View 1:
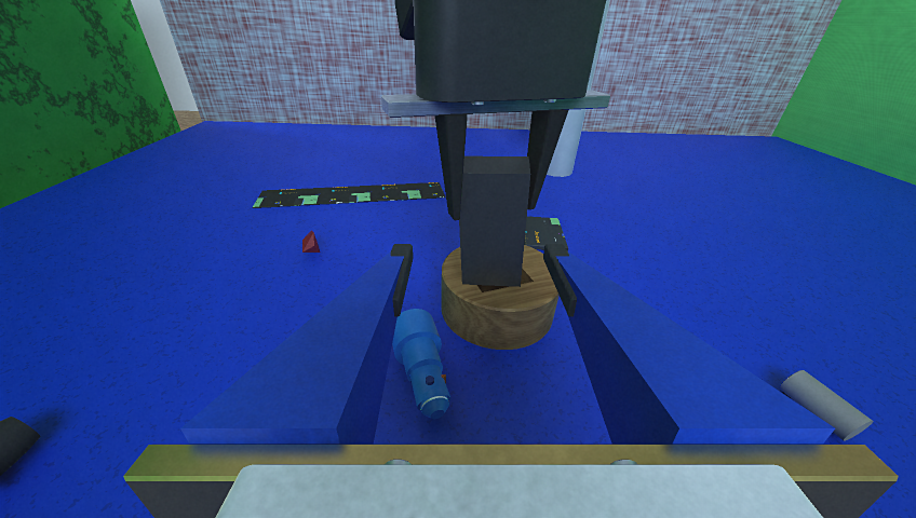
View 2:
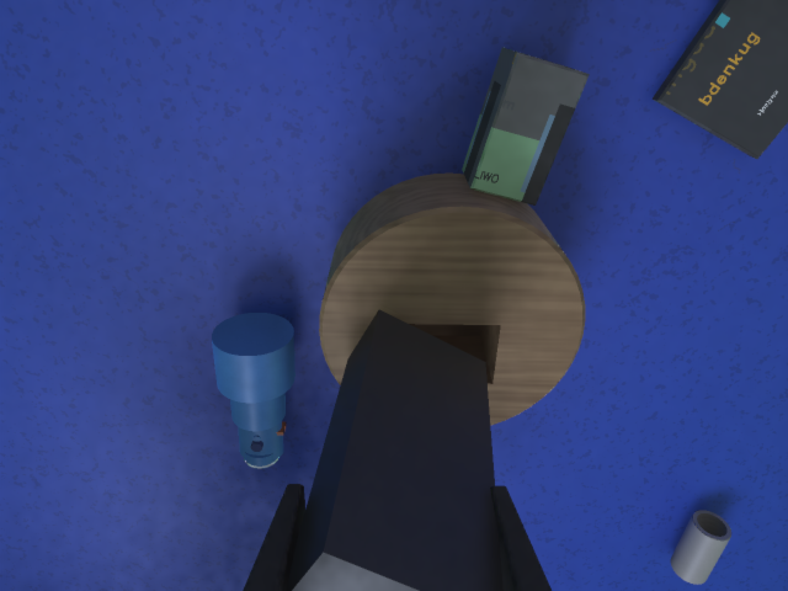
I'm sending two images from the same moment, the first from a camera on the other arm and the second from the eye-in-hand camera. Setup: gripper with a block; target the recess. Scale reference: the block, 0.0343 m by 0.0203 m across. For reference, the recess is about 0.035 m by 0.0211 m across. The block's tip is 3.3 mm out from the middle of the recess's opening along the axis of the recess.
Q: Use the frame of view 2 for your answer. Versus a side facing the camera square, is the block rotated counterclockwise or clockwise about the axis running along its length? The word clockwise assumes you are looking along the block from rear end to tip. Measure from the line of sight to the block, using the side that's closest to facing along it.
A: Clockwise
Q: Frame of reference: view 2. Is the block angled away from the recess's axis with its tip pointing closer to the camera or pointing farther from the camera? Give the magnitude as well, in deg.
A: Closer, 2°
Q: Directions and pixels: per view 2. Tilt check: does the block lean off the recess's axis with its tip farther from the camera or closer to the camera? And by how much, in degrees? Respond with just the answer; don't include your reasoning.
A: Closer, 2°
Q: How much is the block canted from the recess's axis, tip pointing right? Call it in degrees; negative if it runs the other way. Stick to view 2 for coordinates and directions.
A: 6
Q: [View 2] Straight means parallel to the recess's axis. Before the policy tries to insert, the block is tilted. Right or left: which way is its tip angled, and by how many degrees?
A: Right, 6 degrees
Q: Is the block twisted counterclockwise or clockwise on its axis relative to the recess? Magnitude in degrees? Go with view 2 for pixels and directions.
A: Clockwise, 27°
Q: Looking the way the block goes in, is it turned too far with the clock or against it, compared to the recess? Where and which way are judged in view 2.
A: With it
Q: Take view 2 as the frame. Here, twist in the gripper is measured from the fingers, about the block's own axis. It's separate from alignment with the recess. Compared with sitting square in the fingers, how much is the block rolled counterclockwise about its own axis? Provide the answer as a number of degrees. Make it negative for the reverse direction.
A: -27
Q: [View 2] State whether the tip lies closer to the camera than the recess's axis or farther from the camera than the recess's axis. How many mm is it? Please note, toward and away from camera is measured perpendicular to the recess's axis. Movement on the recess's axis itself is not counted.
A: Closer, 1.1 mm
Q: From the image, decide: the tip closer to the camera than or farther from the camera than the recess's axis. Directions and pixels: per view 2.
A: Closer
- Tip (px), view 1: [491, 274]
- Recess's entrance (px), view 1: [500, 276]
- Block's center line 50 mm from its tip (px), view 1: [493, 202]
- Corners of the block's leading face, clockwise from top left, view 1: [465, 262], [519, 264], [520, 286], [462, 284]
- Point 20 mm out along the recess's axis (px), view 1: [504, 249]
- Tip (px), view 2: [415, 360]
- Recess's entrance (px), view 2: [437, 354]
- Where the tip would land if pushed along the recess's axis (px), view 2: [415, 353]
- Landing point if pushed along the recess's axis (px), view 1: [491, 278]
